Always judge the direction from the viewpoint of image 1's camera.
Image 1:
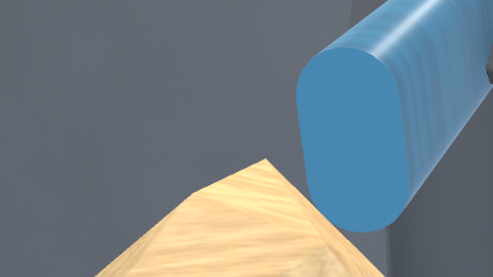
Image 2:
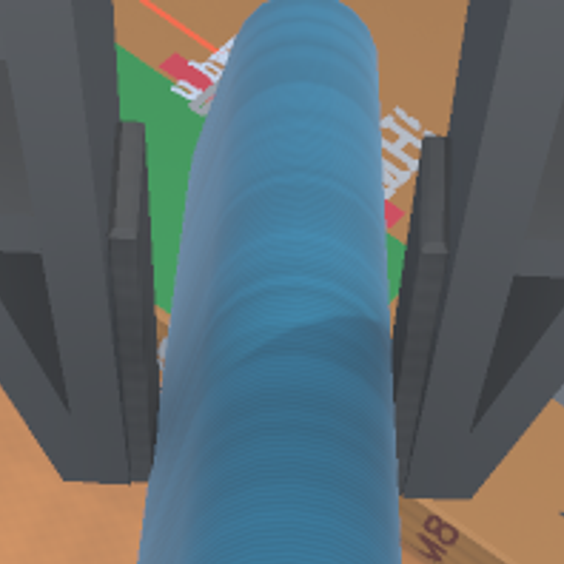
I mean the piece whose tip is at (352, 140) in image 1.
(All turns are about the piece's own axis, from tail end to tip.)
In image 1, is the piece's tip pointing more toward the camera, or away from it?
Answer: toward
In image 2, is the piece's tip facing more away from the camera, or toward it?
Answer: away
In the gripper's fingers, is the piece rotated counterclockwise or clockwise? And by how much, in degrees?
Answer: counterclockwise, 19°
